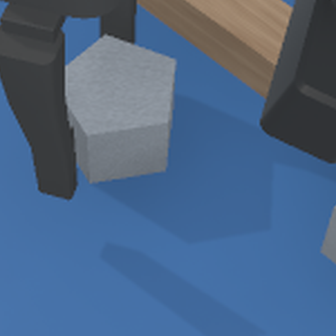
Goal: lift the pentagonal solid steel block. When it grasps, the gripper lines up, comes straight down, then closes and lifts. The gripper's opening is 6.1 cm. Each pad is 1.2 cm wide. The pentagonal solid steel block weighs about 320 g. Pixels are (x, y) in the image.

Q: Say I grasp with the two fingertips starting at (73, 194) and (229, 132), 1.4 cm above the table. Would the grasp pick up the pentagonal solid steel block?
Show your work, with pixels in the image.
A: Way in: clear.
The fingers overlap it by 1.6 cm from their tips.
They meet a corner or a slope.
That's too steep for friction to hold.
Answer: No
